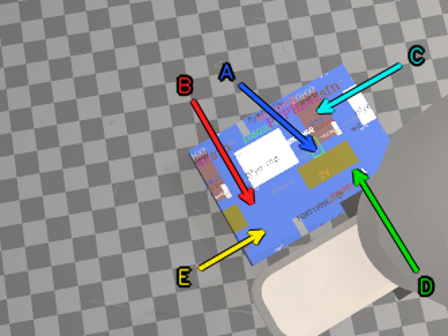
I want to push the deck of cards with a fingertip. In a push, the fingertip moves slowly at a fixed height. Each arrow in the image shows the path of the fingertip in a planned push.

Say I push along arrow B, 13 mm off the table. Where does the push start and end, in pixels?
From (193, 101) to (251, 202)

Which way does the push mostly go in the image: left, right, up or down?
down

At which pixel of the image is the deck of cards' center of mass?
(297, 164)

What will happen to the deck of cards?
It slides, and turns counterclockwise by about 35° (seen from above).
